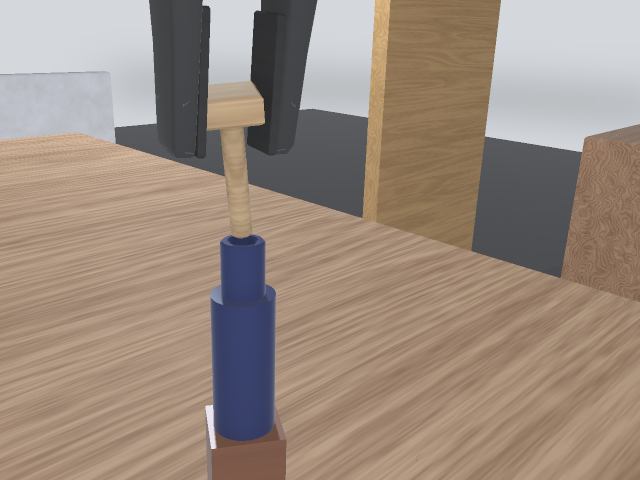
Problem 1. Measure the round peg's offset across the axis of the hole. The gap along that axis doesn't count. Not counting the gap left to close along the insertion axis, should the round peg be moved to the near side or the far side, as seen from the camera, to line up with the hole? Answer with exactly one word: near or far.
near
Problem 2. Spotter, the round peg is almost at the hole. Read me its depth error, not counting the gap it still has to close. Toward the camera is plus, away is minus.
-2 mm
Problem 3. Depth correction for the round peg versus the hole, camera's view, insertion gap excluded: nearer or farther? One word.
nearer
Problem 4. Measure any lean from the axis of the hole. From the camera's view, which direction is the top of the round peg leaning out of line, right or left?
Left
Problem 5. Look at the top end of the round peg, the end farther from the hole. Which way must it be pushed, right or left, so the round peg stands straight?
Right
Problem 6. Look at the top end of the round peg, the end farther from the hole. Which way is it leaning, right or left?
Left
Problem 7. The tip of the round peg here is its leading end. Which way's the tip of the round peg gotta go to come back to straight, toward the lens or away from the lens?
Toward
